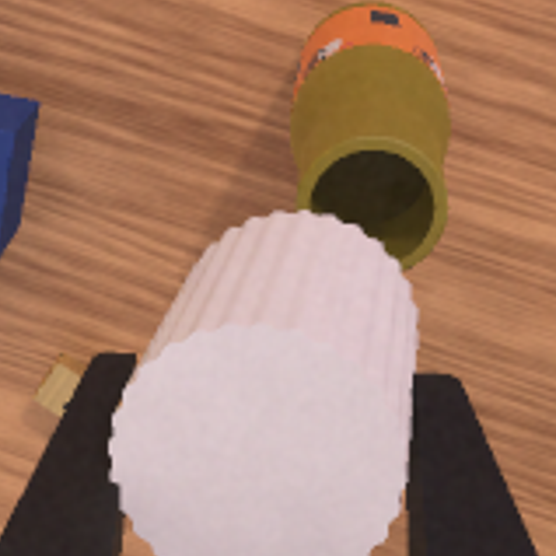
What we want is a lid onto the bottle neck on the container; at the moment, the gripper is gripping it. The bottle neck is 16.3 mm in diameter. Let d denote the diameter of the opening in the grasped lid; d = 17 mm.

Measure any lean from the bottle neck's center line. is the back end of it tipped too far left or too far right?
left
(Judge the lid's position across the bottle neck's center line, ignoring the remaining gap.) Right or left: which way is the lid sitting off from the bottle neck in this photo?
left
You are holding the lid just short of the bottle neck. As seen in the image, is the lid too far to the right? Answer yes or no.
No
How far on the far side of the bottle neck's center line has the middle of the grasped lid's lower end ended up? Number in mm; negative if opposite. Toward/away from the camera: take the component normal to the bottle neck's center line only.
0
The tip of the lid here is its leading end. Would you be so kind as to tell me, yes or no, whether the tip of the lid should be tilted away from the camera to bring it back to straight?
No
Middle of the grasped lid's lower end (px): x=296, y=324
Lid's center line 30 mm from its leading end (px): x=256, y=454
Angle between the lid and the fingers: 30°
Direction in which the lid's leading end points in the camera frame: [0.26, -0.31, 0.91]
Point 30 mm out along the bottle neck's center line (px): x=373, y=307
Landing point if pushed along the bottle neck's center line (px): x=308, y=208
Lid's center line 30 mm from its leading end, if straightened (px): x=281, y=476
